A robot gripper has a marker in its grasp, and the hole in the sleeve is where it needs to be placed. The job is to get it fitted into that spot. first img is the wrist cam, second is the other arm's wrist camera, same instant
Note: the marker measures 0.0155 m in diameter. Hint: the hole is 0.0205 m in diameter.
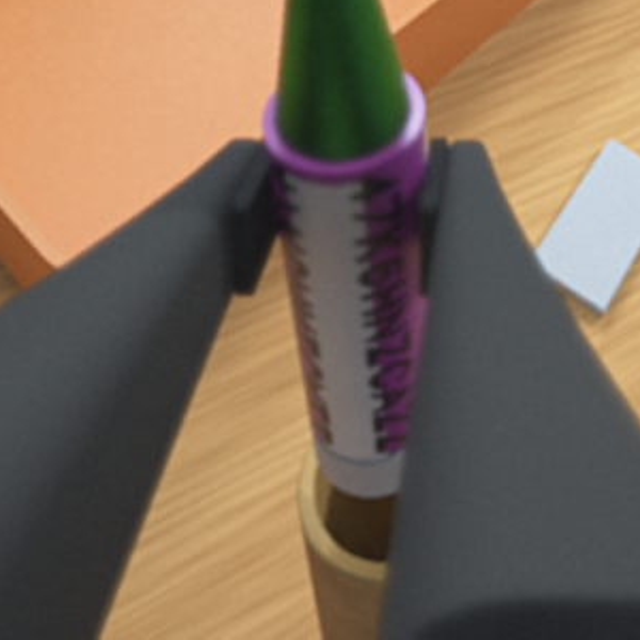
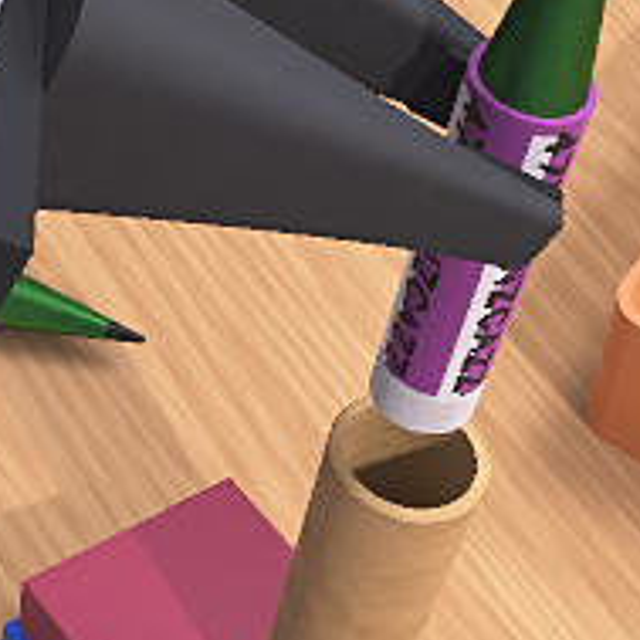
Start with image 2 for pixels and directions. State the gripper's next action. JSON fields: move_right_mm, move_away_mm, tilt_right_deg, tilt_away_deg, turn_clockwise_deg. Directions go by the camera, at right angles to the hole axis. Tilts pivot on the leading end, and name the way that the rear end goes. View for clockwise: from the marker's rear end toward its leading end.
{"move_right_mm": 1.4, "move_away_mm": -0.8, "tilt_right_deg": 0, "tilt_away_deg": 0, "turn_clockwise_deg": 0}
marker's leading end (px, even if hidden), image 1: (377, 436)
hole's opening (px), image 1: (392, 477)
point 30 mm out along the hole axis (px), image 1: (379, 334)
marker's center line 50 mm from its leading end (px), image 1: (347, 147)
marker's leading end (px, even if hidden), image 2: (420, 396)
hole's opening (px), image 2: (410, 453)
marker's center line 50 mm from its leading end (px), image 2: (521, 113)
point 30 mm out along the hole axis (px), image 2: (462, 311)
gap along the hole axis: 11.3 mm
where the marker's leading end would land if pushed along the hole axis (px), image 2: (402, 446)
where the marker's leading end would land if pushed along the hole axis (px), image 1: (382, 485)
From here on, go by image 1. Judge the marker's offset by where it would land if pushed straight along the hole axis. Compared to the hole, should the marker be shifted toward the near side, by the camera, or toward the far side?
Toward the far side, 0.8 mm.
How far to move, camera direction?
0.8 mm away from the camera.
